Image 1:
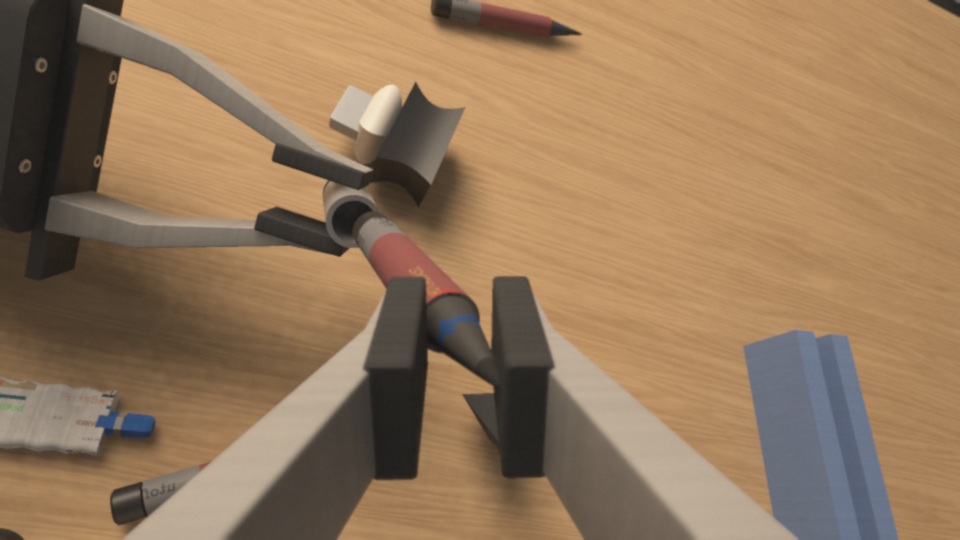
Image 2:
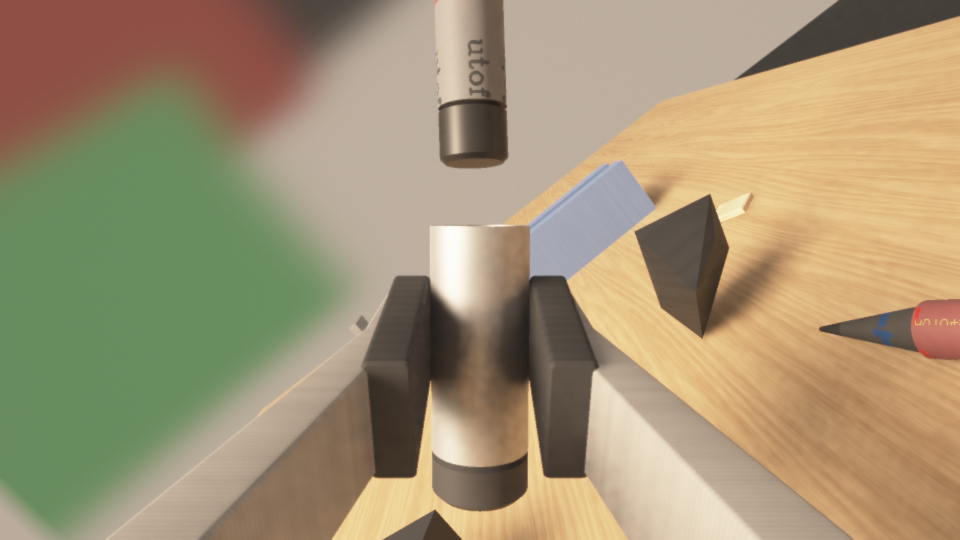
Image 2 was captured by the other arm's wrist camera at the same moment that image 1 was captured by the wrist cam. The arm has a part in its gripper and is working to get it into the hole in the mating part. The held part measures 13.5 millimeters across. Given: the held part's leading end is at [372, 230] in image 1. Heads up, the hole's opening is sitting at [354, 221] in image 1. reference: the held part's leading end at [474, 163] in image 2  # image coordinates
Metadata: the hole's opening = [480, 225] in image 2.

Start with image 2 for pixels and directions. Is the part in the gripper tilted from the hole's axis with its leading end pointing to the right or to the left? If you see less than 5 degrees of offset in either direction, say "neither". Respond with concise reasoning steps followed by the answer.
Leading end at [474, 163]
30 mm back along its center line: [469, 10]
If it were straight, that would be at [474, 5]
The difference has a component of 5.0 px to the left
At about 5.16 px/mm, that's 5.0 / 5.16 = 1.0 mm
Its tail end leans asin(1.0 / 30) = 2° that way, so its leading end points to the right
Answer: neither
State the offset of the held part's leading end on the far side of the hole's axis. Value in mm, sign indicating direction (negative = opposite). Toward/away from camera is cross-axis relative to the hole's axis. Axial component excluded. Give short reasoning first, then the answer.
Image 2: leading end at [474, 163], hole at [480, 225]
Image 1: leading end at [372, 230], hole at [354, 221]
Let g be the gap along the axis, d the offset away from image 2's camera, and s the offset to the right in image 2
s ≈ -1.1 mm
In image 2 it looks 12.1 mm out along the axis: 1.0 g + 0.02 d = 12.1
In image 1 it looks 4.8 mm across the axis (right is positive): 0.84 d - 0.54 s = 4.8
Solving: g = 12.0 mm, d = 5.0 mm
Answer: +5.0
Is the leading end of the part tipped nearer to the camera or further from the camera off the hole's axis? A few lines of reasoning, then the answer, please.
Leading end at [474, 163]
30 mm back along its center line: [469, 10]
If it were straight, that would be at [474, 5]
The difference has a component of 4.6 px further from the camera
At about 1.9 px/mm, that's 4.6 / 1.9 = 2.4 mm
Its tail end leans asin(2.4 / 30) = 5° that way, so its leading end points nearer to the camera
Answer: Nearer
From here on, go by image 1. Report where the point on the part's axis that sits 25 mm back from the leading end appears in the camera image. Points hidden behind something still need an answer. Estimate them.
[388, 250]
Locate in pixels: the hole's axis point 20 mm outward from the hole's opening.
[358, 236]
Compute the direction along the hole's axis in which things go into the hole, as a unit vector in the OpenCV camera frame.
[-0.28, -0.30, 0.91]
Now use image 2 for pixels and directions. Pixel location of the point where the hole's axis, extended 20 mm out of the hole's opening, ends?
[480, 117]
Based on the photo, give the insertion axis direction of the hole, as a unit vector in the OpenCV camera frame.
[0.00, 1.00, 0.10]
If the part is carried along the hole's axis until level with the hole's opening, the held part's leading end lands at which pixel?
[474, 225]
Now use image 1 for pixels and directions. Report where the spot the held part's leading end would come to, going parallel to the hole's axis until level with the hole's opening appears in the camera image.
[369, 222]
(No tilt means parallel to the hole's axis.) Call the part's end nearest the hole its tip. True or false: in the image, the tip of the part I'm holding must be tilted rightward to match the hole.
True
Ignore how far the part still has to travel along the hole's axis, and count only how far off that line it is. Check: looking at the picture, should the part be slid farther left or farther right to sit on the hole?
Farther left
